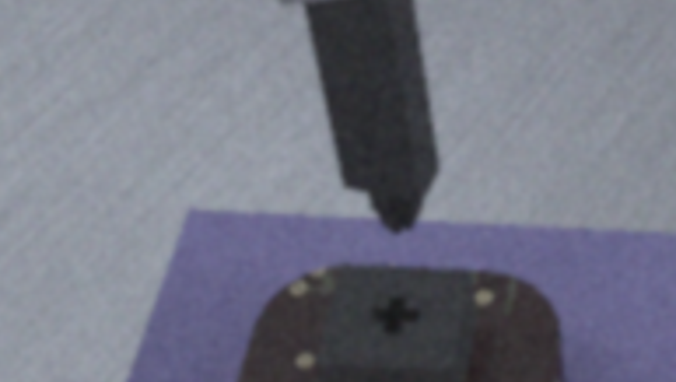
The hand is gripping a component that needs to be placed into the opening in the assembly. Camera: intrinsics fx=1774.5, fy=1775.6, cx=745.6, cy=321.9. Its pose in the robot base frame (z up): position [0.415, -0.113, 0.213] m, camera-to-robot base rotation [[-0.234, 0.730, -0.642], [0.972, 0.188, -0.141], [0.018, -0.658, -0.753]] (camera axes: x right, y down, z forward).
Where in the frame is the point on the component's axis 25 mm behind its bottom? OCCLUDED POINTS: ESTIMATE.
(366,39)

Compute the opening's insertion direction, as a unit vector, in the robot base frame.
[0.00, 0.00, -1.00]

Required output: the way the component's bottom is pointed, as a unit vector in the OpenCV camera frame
[-0.02, 0.66, 0.75]

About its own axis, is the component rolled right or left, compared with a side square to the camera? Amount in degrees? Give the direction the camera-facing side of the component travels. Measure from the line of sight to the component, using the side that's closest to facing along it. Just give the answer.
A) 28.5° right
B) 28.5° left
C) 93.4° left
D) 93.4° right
B

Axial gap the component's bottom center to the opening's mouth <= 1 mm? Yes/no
No

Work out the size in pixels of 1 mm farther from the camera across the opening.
6.7

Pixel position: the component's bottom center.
(400,225)

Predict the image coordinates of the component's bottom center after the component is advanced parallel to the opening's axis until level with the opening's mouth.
(417,315)

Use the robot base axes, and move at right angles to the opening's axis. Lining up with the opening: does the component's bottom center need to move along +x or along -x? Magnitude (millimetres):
+x, 0.6 mm

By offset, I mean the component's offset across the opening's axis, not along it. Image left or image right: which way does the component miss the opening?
Image right

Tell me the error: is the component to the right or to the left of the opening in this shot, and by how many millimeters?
To the right, 2.4 millimeters

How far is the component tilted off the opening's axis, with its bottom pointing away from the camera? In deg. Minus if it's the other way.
0.0

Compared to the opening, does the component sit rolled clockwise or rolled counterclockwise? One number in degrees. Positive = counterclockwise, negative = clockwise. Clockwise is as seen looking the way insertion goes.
-11.0

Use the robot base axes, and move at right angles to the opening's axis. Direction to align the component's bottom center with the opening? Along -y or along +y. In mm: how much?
-y, 2.4 mm

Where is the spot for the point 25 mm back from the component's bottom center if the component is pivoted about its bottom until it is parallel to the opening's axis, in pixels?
(366,39)

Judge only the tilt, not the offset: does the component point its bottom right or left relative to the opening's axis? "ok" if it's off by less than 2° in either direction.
ok

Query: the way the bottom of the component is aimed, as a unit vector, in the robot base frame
[0.00, 0.00, -1.00]
